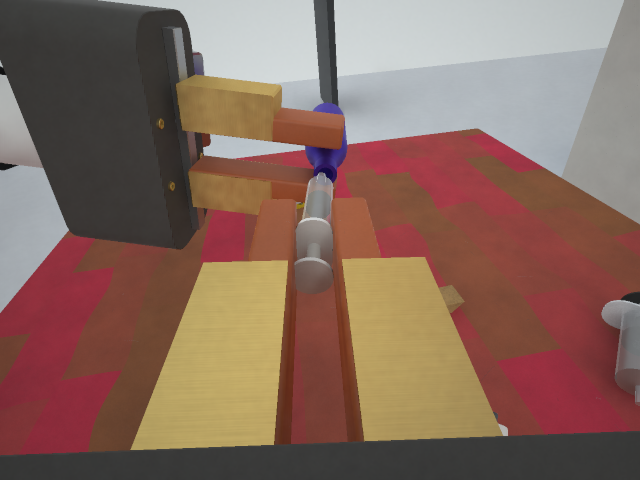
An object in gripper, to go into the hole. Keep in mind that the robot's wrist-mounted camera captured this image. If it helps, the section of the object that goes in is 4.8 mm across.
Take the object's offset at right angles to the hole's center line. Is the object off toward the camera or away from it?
toward
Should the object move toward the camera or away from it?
away
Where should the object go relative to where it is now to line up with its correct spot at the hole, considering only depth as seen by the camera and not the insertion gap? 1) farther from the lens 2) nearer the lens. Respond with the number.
1
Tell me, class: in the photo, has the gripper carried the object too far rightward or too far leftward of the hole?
It has carried it too far leftward.
